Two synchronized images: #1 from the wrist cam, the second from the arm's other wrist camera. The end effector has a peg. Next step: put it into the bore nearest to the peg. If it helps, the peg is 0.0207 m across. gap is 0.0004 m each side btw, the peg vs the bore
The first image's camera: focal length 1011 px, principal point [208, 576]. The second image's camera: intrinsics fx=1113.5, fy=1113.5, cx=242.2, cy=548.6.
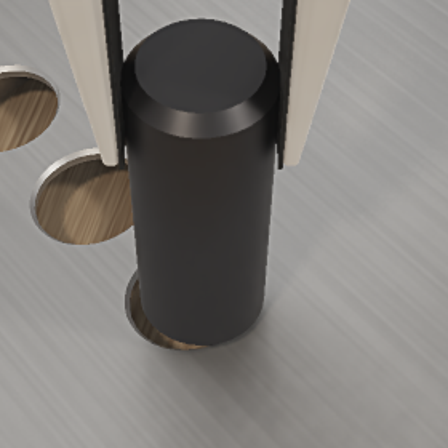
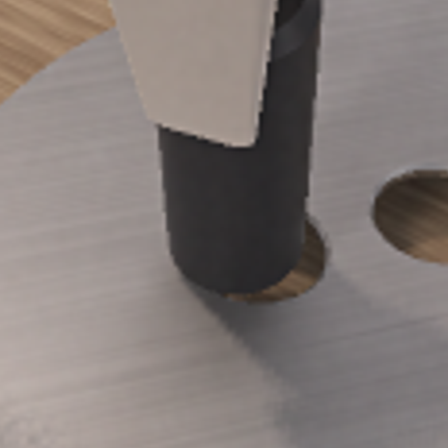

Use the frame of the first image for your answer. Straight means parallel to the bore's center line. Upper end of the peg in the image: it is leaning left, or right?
right
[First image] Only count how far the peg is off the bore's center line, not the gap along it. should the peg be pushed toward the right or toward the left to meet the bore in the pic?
toward the left
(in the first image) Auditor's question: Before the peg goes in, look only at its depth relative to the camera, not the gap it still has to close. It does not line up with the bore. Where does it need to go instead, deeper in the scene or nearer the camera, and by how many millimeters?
Deeper in the scene, 3.2 mm
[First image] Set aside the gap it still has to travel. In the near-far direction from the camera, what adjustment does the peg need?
Move it farther from the camera.
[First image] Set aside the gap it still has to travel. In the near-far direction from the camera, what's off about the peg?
It's too near the camera.
